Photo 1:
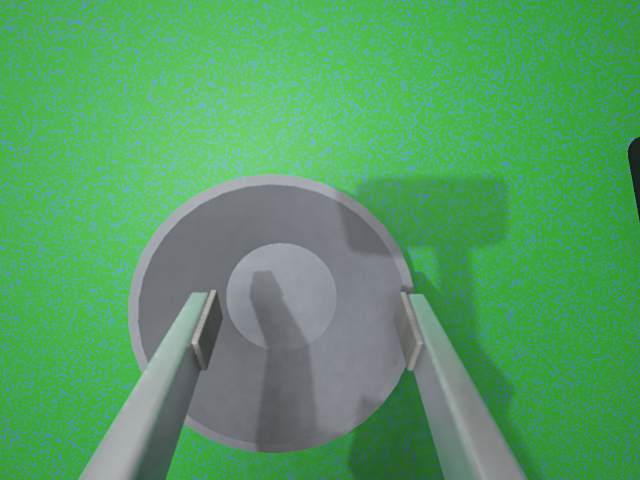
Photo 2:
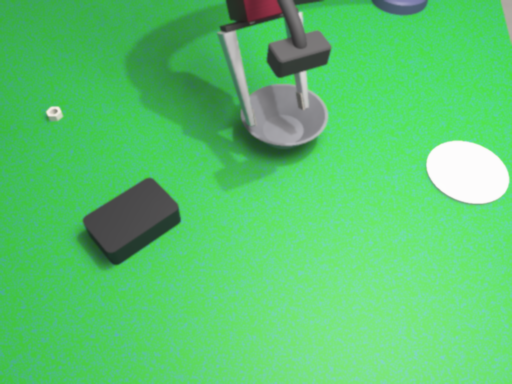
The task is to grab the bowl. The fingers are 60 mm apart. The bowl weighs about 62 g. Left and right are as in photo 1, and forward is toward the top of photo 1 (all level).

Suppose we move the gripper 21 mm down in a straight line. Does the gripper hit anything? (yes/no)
yes
